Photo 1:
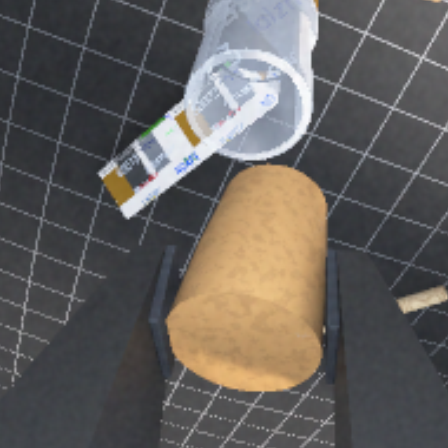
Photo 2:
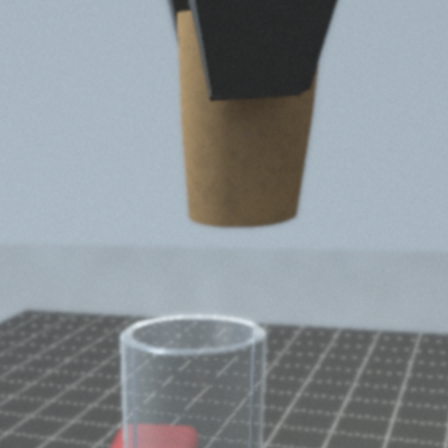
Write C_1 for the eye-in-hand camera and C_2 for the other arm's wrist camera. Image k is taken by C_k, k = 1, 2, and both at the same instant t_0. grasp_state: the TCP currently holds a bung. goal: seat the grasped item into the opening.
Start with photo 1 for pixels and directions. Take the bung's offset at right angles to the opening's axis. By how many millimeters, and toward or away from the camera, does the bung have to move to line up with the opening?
9.4 mm toward the camera.
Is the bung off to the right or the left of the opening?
It's off to the right.
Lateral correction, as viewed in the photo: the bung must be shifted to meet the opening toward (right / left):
Left
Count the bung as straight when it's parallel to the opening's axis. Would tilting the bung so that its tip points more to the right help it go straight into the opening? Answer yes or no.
no
